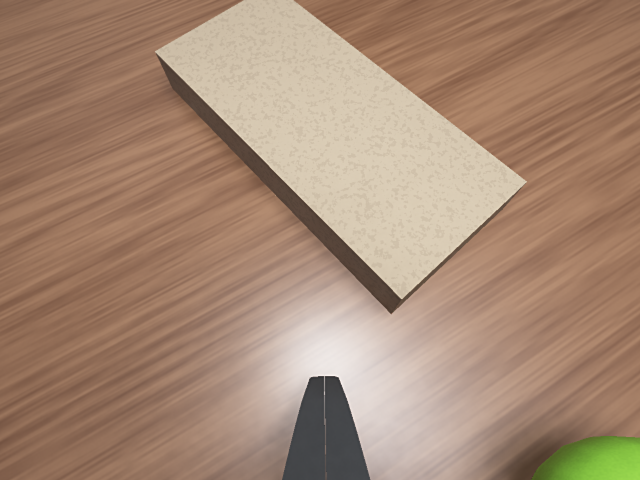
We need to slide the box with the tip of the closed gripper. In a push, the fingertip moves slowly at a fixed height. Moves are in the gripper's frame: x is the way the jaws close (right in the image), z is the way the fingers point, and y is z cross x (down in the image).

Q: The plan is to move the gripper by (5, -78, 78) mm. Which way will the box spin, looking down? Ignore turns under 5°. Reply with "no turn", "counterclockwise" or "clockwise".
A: counterclockwise
